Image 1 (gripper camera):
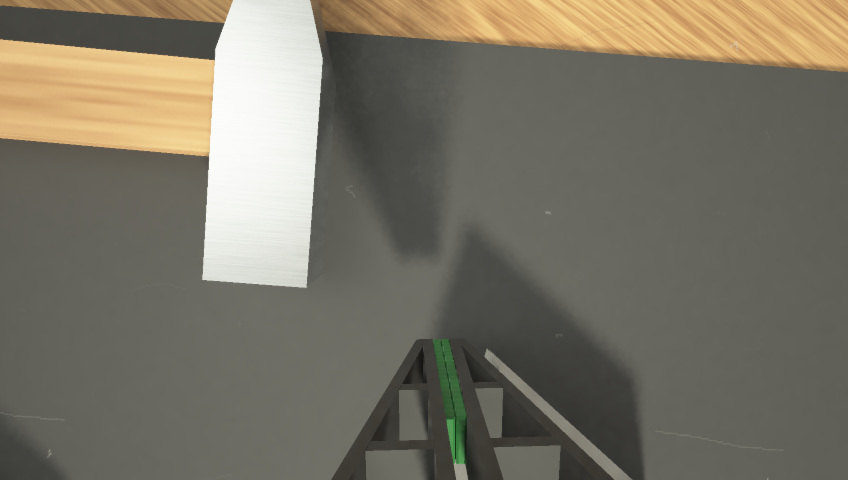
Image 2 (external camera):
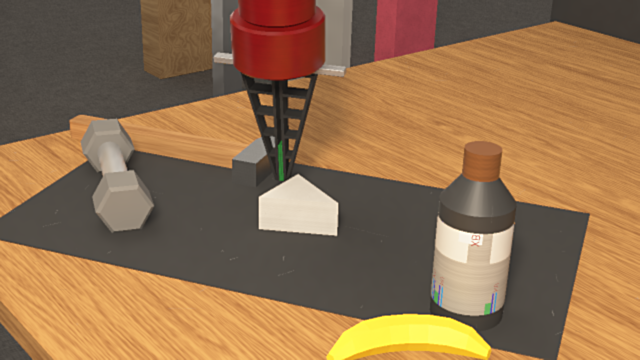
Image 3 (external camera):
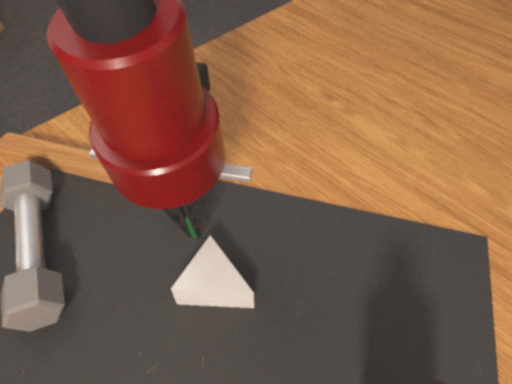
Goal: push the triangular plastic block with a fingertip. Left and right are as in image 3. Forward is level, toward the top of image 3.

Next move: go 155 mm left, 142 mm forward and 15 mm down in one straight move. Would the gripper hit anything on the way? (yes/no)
yes
